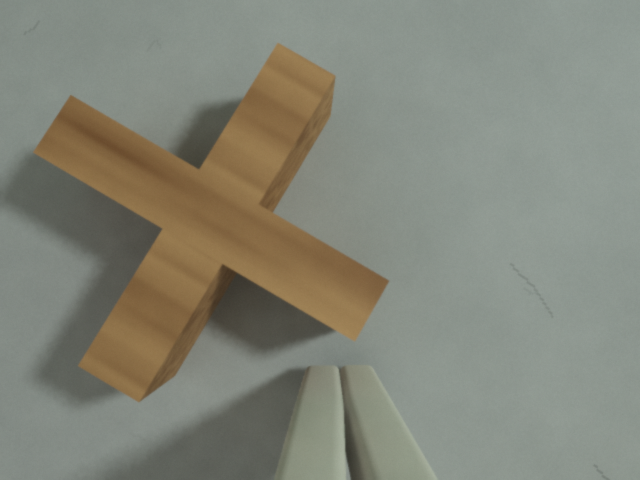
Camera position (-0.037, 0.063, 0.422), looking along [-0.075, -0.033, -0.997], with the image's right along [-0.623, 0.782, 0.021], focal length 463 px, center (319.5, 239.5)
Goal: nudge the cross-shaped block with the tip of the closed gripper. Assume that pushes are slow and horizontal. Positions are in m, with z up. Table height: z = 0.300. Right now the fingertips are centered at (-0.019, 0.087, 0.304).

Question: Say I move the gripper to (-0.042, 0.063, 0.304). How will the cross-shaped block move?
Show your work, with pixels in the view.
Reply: The push goes from (339, 391) to (320, 260).
In the view, it goes mostly up.
The center of mass is at (222, 223). Projected to the push's height, it's at (228, 227).
The push's line passes right of the center of mass.
Pushing up, right of the center of mass, turns it counterclockwise.
Answer: It slides, and turns counterclockwise by about 25° (seen from above).
